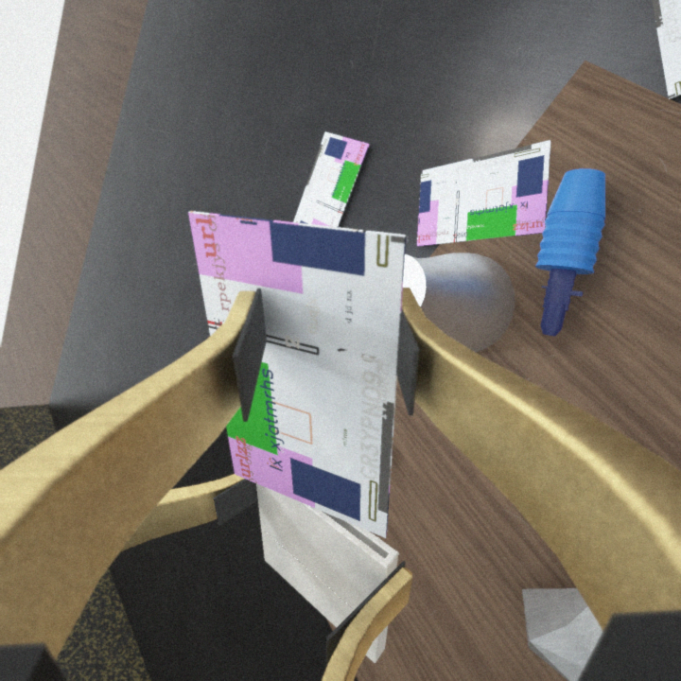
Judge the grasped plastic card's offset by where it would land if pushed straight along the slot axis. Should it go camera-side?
No.

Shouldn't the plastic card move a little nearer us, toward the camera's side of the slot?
No

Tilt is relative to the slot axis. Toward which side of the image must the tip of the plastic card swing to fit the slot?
Left

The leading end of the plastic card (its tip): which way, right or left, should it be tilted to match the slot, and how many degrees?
Left, 2°

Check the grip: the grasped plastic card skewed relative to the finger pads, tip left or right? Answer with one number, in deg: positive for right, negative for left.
0

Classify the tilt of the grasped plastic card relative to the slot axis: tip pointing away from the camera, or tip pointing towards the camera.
Towards

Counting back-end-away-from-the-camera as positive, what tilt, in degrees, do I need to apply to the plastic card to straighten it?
-2 degrees

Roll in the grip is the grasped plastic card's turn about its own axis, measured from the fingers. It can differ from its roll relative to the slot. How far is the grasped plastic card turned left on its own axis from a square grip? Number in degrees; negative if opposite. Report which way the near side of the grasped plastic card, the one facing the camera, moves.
29

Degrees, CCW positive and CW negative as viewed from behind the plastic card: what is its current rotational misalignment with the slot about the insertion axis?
13°

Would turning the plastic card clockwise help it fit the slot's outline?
Yes.
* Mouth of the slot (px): [319, 504]
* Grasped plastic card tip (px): [304, 502]
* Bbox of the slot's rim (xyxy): [262, 461, 388, 557]
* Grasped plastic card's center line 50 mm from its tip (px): [294, 365]
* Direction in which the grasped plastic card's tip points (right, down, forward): [0.01, 0.88, 0.47]
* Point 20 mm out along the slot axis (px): [318, 460]

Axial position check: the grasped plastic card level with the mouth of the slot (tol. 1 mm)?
No
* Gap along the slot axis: 0.86 cm
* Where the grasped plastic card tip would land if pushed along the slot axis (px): [305, 521]
